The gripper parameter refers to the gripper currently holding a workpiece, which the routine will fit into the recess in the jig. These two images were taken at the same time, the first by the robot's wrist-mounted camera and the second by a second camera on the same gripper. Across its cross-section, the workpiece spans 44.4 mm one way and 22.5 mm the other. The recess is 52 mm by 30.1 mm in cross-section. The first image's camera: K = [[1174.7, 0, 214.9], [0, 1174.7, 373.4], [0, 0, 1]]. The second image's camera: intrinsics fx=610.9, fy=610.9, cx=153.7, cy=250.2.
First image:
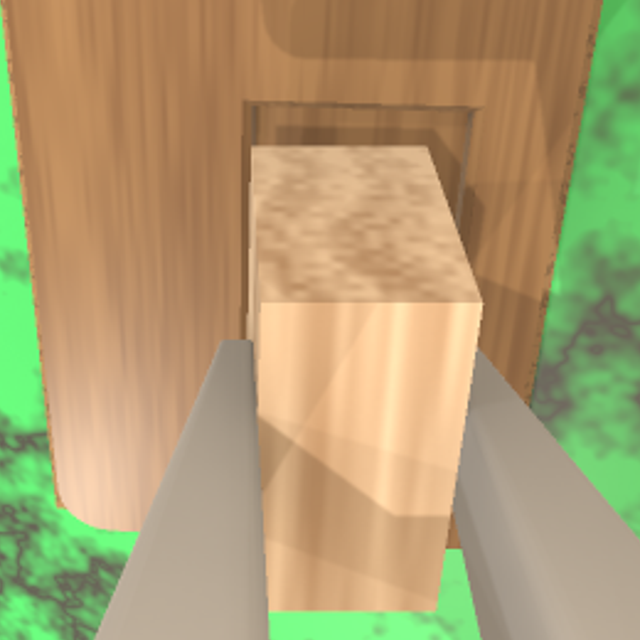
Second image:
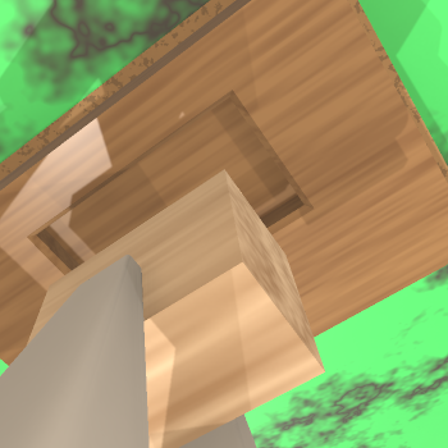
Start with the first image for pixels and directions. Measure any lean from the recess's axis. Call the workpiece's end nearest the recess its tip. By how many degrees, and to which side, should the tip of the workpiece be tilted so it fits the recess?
5° to the right
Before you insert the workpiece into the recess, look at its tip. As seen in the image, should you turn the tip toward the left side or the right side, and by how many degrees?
The right side, 5 degrees
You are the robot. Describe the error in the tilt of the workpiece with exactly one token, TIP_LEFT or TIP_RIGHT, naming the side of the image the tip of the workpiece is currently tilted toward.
TIP_LEFT
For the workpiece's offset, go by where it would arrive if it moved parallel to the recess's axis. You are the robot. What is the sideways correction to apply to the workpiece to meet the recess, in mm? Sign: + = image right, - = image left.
+3 mm
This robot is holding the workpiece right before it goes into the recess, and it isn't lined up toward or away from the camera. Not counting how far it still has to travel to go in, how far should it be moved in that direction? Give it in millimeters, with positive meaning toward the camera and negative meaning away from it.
-4 mm
